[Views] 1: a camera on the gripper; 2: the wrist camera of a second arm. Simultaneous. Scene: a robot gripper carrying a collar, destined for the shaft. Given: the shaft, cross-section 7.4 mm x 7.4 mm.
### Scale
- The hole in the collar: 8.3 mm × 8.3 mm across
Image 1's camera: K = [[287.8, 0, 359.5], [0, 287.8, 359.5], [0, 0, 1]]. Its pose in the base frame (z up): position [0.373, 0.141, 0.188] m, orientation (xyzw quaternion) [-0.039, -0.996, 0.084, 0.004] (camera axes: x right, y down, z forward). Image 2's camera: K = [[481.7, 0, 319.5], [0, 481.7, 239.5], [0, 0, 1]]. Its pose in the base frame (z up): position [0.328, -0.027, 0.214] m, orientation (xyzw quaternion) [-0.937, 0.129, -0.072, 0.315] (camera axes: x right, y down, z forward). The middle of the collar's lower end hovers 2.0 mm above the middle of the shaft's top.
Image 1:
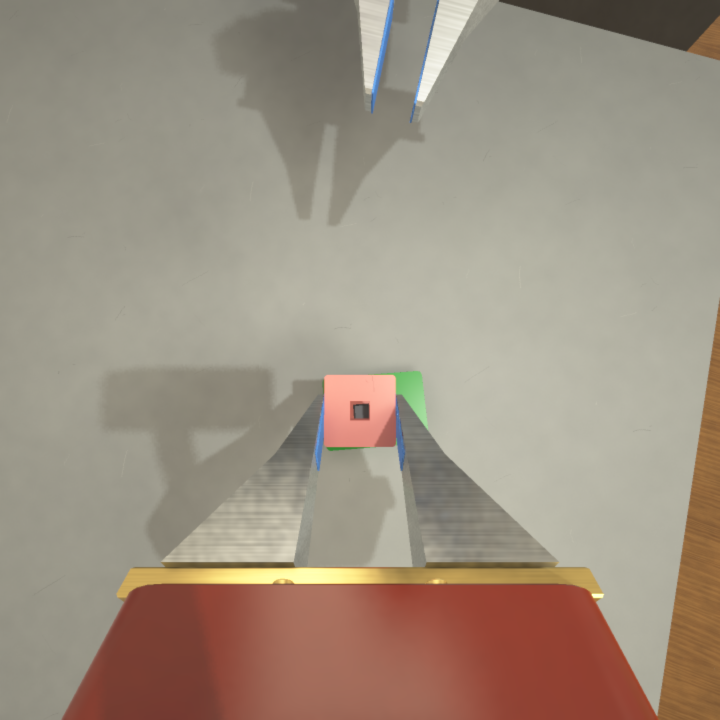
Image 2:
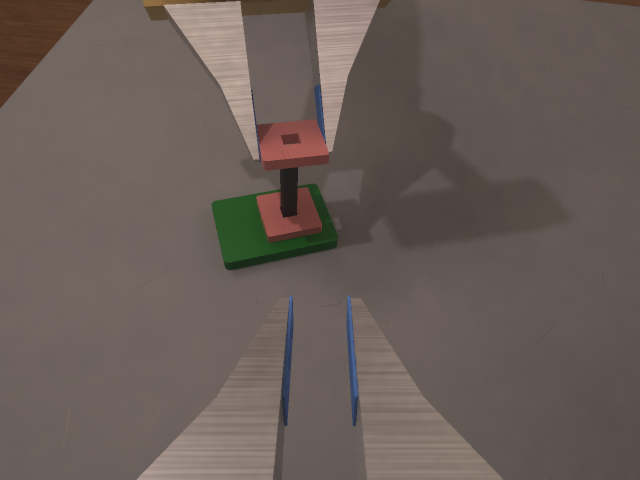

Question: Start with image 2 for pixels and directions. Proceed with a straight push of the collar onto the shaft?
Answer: No. Tilt the collar's rear end 7° toward the camera, pivoting on its leading end. Twist it 4° counterclockwise, as seen from its rear end. Move the collar 1.0 mm left and 1.1 mm away from the camera. Then push it straight on.
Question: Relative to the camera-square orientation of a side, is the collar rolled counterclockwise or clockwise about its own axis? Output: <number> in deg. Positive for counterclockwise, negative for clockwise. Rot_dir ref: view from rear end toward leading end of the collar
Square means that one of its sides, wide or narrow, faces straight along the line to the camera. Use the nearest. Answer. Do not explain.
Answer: 10
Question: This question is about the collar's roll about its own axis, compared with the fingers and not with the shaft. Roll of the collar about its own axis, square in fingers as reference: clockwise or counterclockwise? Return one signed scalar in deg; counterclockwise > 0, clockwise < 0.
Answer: 0
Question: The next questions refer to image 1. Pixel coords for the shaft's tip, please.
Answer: [361, 412]
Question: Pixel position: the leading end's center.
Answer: [360, 409]
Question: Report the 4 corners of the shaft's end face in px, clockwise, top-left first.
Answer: [354, 406], [367, 405], [368, 418], [355, 419]
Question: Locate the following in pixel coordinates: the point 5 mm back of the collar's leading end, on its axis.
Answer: [359, 410]
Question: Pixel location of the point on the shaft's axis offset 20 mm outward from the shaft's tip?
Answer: [362, 412]
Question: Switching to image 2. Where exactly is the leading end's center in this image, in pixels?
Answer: [291, 148]
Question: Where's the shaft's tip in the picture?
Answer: [289, 150]
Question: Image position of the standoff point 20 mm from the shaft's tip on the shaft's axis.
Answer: [289, 116]
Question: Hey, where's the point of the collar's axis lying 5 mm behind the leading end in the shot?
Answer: [290, 139]
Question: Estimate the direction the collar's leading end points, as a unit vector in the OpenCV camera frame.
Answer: [-0.03, 0.70, 0.71]
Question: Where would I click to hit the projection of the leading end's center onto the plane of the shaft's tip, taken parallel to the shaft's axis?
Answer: [291, 152]
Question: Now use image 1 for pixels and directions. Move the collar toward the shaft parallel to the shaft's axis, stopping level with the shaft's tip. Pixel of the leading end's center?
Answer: [360, 409]
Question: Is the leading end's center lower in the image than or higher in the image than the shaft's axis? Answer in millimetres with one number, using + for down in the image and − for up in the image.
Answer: -1.3
